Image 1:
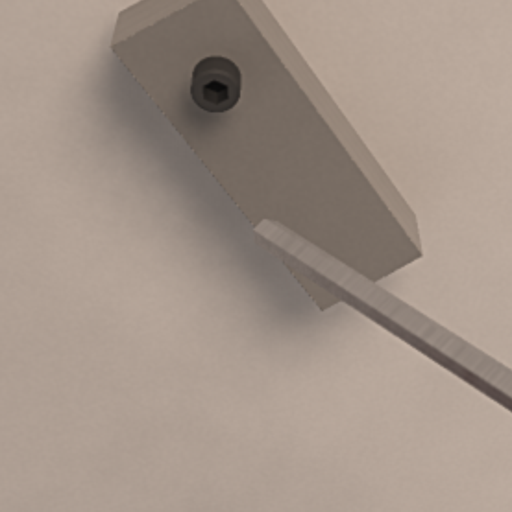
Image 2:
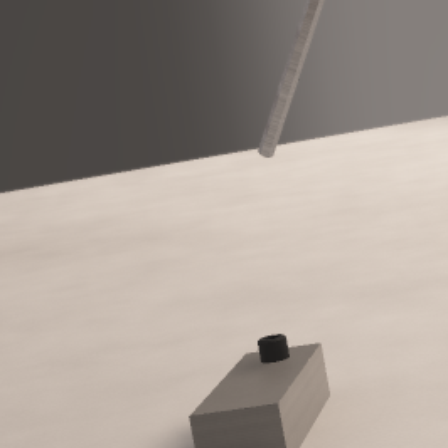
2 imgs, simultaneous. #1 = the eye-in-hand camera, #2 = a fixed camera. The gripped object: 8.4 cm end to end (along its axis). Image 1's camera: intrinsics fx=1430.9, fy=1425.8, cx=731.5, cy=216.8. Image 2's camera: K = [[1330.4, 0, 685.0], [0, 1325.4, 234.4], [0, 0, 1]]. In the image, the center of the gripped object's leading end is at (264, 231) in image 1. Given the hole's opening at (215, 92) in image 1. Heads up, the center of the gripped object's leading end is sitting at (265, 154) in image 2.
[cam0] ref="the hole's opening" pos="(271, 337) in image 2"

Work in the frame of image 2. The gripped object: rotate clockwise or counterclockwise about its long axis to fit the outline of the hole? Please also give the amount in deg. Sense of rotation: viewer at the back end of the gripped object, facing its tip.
1 deg clockwise

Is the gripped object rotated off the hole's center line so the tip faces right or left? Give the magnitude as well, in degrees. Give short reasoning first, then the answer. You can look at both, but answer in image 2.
Tip at (265, 154)
30 mm back along its center line: (305, 30)
If it were straight, that would be at (240, 15)
The difference has a component of 60.2 px right
At about 4.95 px/mm, that's 60.2 / 4.95 = 12.2 mm
Its back end leans asin(12.2 / 30) = 24° that way, so its tip points left
Final answer: 24 deg left

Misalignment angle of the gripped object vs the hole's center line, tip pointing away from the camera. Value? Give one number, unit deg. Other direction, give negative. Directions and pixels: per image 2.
24

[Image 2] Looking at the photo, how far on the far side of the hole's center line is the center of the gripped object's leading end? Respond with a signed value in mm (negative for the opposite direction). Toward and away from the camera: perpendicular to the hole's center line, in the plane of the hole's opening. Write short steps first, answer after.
Image 2: tip at (265, 154), hole at (271, 337)
Image 1: tip at (264, 231), hole at (215, 92)
Let g be the gap along the axis, d the offset away from image 2's camera, and s the offset to the right in image 2
s ≈ 5.5 mm
In image 2 it looks 39.2 mm out along the axis: 0.98 g + 0.2 d = 39.2
In image 1 it looks 6.2 mm across the axis (right is positive): -0.78 d + 0.62 s = 6.2
Solving: g = 40.7 mm, d = -3.6 mm
Final answer: -3.6

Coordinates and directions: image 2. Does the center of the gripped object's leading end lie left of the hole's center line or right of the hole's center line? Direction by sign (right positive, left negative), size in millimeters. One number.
5.5

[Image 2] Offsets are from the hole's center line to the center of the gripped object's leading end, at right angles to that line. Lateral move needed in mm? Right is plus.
-5.5 mm
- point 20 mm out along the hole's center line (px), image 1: (209, 159)
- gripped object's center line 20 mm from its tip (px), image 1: (379, 305)
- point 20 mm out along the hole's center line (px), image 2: (255, 250)
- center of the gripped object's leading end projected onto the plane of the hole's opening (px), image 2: (297, 335)
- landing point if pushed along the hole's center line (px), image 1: (266, 82)

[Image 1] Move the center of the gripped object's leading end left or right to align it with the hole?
left
